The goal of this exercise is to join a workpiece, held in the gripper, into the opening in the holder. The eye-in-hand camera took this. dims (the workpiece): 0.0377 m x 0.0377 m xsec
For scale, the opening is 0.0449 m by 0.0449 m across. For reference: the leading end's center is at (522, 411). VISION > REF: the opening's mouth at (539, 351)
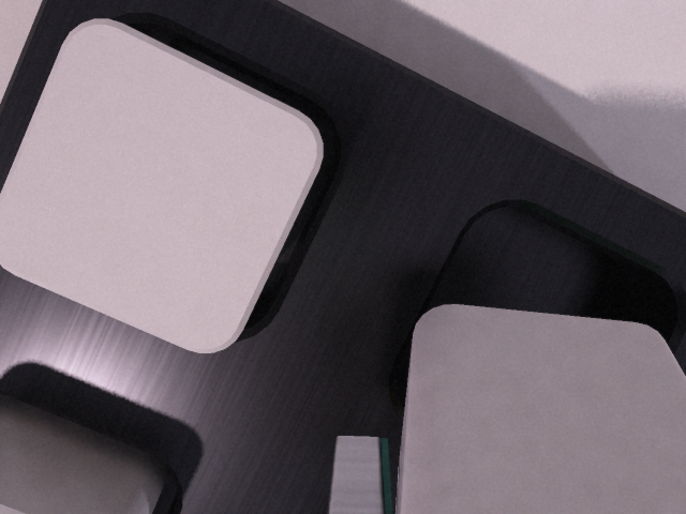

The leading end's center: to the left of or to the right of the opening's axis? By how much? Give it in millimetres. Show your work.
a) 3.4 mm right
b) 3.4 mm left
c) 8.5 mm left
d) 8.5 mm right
Leading end at (522, 411), opening at (539, 351)
Gap along the axis ≈ 16.9 mm
Pushed straight in, it lands at (493, 375)
Its miss has a component of 45.2 px to the left
Scale that way ≈ 5.29 px/mm
Offset = 45.2 / 5.29 = 8.5 mm
Answer: c

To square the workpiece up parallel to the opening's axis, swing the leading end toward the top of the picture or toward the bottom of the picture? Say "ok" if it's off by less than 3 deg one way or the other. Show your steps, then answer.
Leading end at (522, 411)
20 mm back along its center line: (540, 506)
If it were straight, that would be at (572, 471)
The difference has a component of 39.2 px toward the bottom of the picture
At about 7.03 px/mm, that's 39.2 / 7.03 = 5.6 mm
Its tail end leans asin(5.6 / 20) = 16° that way, so its leading end points toward the top of the picture
Answer: Down

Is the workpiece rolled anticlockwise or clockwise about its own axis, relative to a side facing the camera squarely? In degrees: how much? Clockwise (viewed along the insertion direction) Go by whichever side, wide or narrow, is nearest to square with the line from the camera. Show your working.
Across its leading end, its midline runs from (411, 398) to (637, 424)
Square to the camera, that would run from (413, 425) to (640, 396)
So it's rolled about 18° clockwise
Answer: Clockwise, 18 deg

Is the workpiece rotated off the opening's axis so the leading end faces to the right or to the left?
Right

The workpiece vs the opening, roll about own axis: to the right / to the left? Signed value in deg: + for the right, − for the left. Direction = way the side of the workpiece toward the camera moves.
-23

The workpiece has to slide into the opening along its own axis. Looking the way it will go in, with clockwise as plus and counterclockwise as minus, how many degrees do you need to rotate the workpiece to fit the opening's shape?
+23°

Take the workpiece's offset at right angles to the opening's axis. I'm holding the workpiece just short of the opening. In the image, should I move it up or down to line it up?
up

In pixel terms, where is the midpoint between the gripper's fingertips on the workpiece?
(527, 476)

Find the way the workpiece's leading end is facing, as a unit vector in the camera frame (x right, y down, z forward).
[0.11, -0.43, 0.89]

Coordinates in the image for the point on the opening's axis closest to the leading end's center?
(576, 383)
